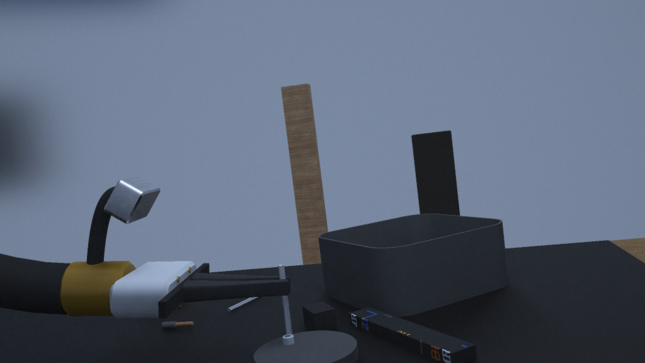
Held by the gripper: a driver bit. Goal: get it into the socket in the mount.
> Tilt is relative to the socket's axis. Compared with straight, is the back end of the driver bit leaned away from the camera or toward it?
Away from the camera
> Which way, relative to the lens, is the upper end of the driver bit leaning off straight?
Away from the lens
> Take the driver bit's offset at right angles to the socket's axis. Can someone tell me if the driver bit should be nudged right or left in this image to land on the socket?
It should be nudged left.
